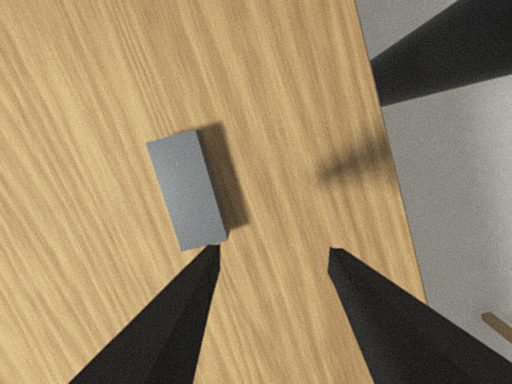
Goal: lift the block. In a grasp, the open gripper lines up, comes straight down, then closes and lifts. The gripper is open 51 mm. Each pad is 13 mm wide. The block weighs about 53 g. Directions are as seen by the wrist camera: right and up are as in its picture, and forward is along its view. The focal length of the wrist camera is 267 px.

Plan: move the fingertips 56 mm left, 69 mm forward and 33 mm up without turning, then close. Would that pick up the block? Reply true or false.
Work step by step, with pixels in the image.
Open fingertips: [155, 188] and [225, 190]
Their height above the table: 10 mm
Way in: clear.
The fingers overlap it by 11 mm from their tips.
Width at the pads: 39 mm
Once gripped, the pads press on it about 10° from head-on.
Weight: about 53 g
Center of mass: [191, 190], 0 mm horizontally from the middle of where it's gripped
The pads can hold that.
Answer: true

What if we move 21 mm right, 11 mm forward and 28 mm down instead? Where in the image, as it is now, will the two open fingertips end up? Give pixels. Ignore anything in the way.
[264, 307] and [363, 309]

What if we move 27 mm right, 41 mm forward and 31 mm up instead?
[271, 190] and [353, 193]
